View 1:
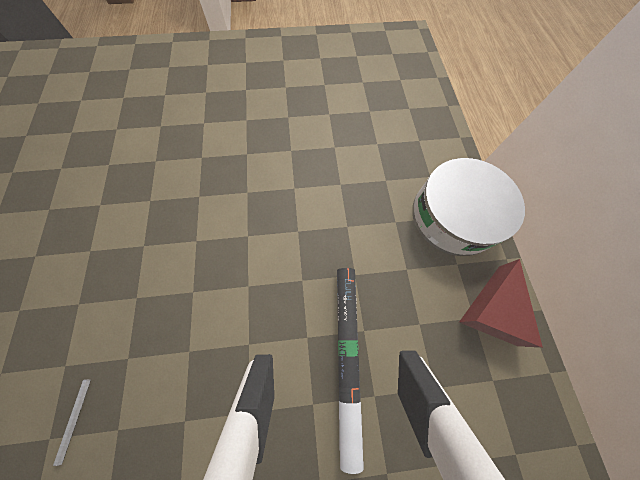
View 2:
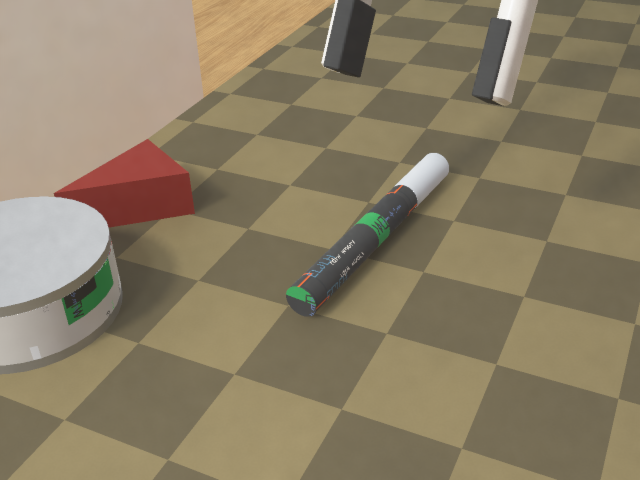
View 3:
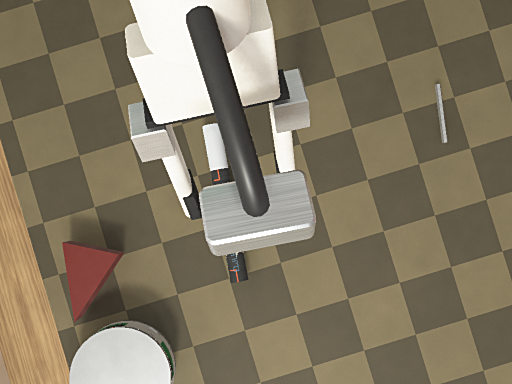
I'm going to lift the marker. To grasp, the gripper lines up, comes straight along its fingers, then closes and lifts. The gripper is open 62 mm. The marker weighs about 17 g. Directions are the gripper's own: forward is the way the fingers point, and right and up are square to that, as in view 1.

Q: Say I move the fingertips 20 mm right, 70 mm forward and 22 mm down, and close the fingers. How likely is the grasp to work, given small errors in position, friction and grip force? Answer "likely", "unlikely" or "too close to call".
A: too close to call
